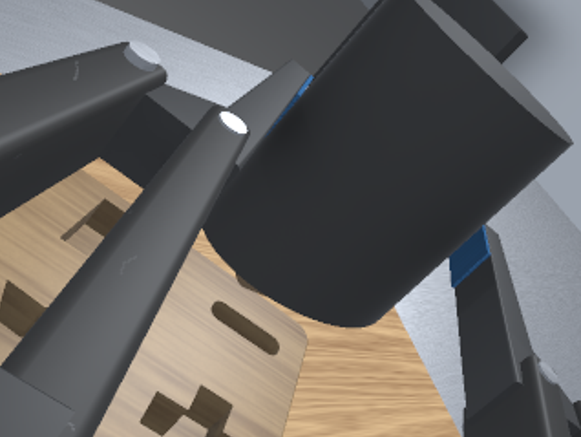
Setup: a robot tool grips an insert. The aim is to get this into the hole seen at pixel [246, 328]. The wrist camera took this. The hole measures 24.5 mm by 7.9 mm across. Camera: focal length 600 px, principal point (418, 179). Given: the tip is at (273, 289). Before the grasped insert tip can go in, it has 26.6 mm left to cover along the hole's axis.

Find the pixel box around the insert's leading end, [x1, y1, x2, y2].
[235, 268, 308, 310]
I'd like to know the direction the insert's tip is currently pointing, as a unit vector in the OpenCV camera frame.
[-0.68, 0.67, 0.30]
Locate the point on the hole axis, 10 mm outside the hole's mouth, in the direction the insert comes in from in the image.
(266, 307)
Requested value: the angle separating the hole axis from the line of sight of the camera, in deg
52°
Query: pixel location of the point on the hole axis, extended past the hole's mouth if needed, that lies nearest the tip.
(300, 272)
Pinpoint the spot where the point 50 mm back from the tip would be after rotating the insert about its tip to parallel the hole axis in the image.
(400, 158)
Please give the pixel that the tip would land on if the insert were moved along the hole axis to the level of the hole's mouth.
(215, 350)
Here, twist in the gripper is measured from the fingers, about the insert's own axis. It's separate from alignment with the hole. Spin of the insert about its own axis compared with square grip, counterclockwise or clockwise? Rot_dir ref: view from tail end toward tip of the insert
Counterclockwise
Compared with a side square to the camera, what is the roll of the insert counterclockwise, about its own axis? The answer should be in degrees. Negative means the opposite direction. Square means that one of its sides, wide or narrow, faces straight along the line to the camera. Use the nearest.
35
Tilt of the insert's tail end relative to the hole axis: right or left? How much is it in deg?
Right, 1°
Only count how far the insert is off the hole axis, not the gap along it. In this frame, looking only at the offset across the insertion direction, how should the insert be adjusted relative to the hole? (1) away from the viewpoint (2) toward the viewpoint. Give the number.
1
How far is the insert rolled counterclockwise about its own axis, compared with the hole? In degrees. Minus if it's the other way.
21
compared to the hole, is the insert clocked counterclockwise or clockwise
counterclockwise
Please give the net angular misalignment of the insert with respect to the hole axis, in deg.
1°
